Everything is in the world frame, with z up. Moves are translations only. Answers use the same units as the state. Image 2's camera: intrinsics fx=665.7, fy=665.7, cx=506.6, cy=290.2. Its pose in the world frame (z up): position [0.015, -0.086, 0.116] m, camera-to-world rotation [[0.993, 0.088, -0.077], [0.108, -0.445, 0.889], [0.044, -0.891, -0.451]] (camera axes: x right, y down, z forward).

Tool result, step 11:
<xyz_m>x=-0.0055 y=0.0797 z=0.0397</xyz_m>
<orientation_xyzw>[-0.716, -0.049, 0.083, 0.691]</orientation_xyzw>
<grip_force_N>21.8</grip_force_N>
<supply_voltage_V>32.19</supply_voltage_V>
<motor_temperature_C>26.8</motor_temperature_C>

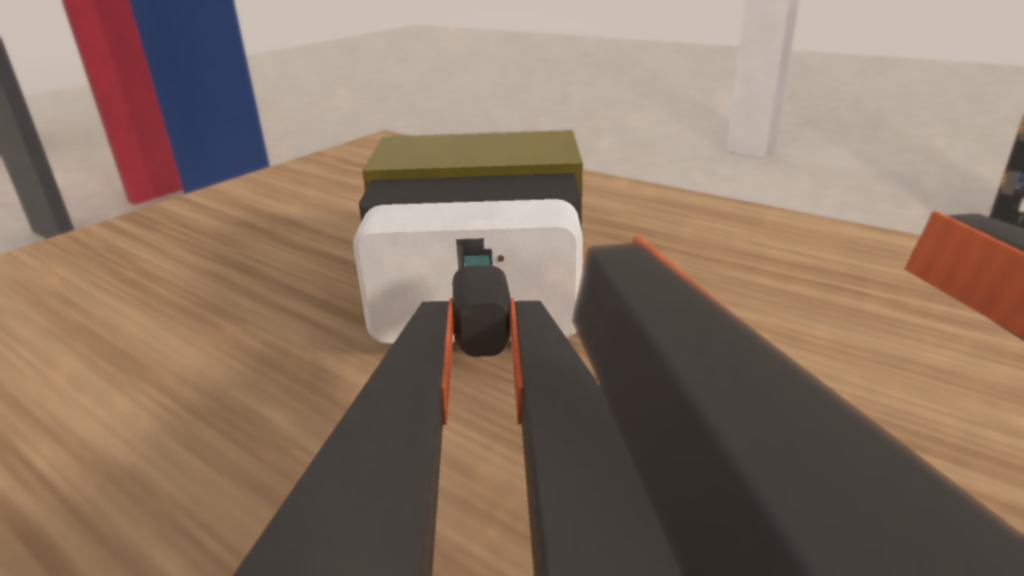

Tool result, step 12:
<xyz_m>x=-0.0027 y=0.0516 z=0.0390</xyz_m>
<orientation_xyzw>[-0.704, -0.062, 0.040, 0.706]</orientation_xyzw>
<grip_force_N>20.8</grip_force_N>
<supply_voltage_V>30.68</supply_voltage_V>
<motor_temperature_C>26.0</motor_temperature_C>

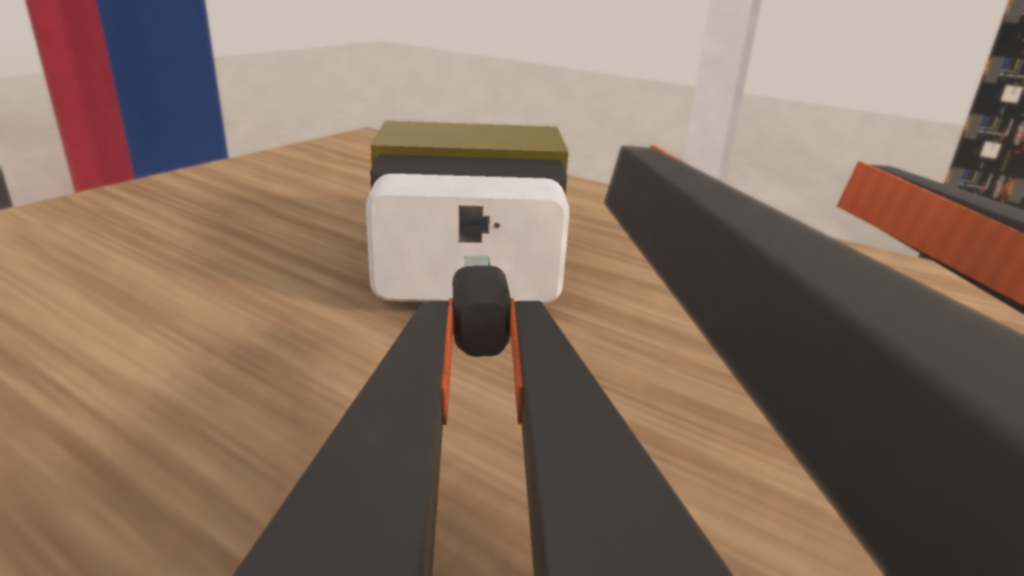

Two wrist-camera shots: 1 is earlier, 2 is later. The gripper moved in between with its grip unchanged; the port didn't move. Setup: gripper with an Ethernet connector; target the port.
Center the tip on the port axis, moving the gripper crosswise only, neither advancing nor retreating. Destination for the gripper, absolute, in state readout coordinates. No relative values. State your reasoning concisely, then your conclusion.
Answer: Now at x=-0.0027 y=0.0516 z=0.0390
Move by x=-0.0021 y=-0.0003 z=-0.0004
x: -0.0027 - 0.0021 = -0.0048
y: 0.0516 - 0.0003 = 0.0513
z: 0.0390 - 0.0004 = 0.0386
=> x=-0.0048 y=0.0513 z=0.0386
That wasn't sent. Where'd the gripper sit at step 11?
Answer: x=-0.0055 y=0.0797 z=0.0397
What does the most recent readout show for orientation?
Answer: [-0.704, -0.062, 0.040, 0.706]
